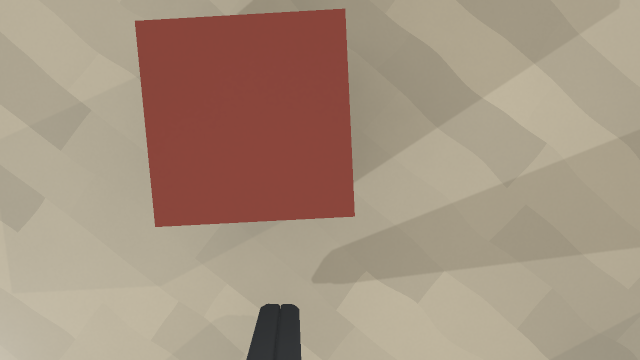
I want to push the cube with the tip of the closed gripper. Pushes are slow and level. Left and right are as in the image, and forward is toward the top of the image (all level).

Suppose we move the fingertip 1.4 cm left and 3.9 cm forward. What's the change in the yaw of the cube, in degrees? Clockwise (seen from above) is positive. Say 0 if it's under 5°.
19
